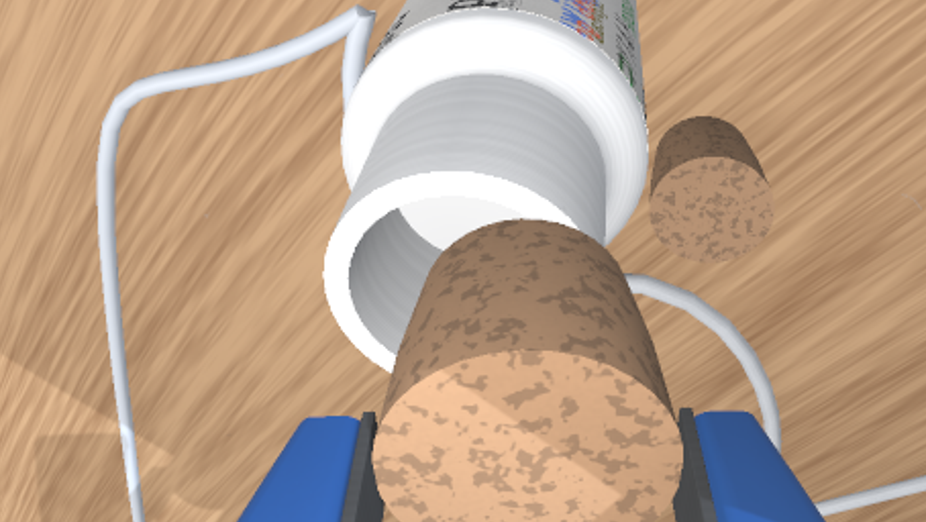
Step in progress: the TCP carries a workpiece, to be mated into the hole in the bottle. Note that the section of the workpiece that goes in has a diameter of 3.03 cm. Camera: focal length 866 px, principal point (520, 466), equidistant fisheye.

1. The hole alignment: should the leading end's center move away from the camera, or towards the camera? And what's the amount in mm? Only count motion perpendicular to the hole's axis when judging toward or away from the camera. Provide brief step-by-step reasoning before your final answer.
Leading end at (525, 309), hole at (461, 294)
Gap along the axis ≈ 3.9 mm
Pushed straight in, it lands at (528, 290)
Its miss has a component of 14.6 px towards the camera
Scale that way ≈ 5.97 px/mm
Offset = 14.6 / 5.97 = 2.4 mm
So: away, 2.4 mm

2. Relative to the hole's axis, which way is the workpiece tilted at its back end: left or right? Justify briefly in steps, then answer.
Leading end at (525, 309)
20 mm back along its center line: (527, 416)
If it were straight, that would be at (511, 422)
The difference has a component of 14.3 px right
At about 9.09 px/mm, that's 14.3 / 9.09 = 1.6 mm
Its back end leans asin(1.6 / 20) = 5° that way, so its leading end points left
So: right

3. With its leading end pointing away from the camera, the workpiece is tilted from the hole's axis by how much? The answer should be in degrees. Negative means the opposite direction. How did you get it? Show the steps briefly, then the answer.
If it were straight, the workpiece would be seen about 39° from end-on
It's seen about 36° from end-on
Its back end leans 39 - 36 = 3° towards the camera, so its leading end points away from the camera
So: 3
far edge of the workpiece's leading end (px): (510, 387)
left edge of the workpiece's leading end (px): (421, 296)
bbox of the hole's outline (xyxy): [348, 195, 577, 378]
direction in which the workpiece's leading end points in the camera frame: [0.00, -0.72, 0.69]
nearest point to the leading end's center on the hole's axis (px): (457, 312)
